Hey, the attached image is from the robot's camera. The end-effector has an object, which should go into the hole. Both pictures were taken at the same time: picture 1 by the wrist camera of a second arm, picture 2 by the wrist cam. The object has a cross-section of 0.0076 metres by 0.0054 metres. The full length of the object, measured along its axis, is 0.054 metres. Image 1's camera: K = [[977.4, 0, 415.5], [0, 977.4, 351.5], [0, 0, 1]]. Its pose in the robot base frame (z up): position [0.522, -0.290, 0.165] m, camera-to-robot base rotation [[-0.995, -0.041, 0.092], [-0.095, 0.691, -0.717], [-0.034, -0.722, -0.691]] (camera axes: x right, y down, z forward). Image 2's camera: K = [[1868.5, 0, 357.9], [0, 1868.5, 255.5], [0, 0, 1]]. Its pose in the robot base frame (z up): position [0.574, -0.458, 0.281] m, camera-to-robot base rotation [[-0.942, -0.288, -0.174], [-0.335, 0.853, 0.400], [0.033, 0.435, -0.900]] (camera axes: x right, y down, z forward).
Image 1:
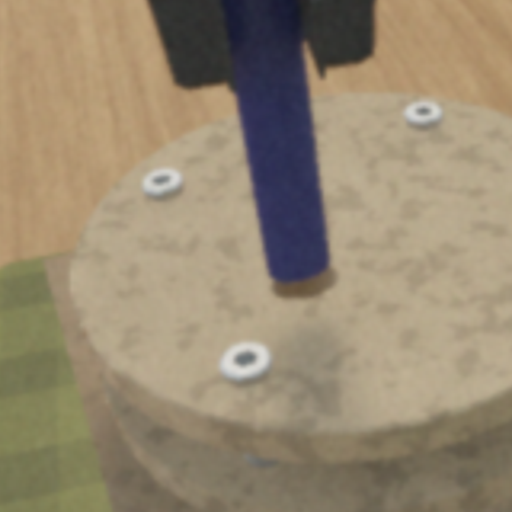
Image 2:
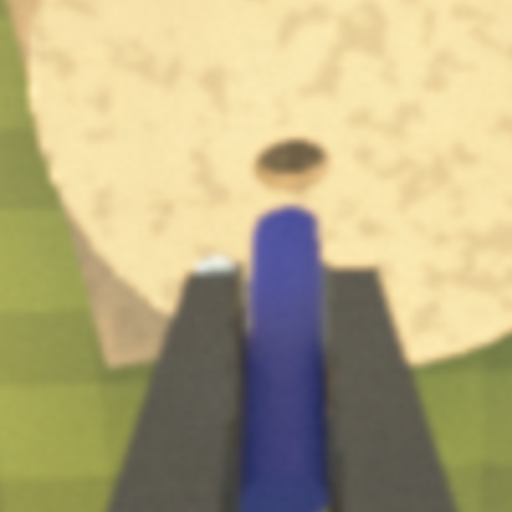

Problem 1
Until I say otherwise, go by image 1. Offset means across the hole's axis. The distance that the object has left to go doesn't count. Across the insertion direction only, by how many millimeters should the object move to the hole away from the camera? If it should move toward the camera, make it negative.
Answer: +4.8 mm
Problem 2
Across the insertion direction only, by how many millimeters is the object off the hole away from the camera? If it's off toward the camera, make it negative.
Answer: -4.8 mm
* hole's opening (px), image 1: [304, 281]
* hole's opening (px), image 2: [292, 165]
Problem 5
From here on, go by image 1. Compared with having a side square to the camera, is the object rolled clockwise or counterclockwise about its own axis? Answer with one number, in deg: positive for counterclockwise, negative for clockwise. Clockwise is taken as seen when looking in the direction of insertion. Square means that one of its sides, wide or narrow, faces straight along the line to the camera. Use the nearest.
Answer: 14.4
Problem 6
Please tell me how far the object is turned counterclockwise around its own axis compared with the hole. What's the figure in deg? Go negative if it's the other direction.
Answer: 0.5
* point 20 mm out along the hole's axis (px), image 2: [292, 242]
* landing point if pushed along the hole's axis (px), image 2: [286, 204]
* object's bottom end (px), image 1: [299, 266]
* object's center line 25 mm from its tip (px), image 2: [285, 336]
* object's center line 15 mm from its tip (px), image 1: [282, 153]
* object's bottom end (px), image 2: [286, 228]
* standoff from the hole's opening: 6.2 mm
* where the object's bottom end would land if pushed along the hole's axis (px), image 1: [305, 306]
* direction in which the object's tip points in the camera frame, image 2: [-0.03, -0.44, 0.90]
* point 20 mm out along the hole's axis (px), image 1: [284, 139]
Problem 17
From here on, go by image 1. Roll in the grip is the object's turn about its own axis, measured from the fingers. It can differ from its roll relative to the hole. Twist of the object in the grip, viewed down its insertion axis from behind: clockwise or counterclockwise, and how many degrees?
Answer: Counterclockwise 10.2°
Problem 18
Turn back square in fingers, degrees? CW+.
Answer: +10.2°
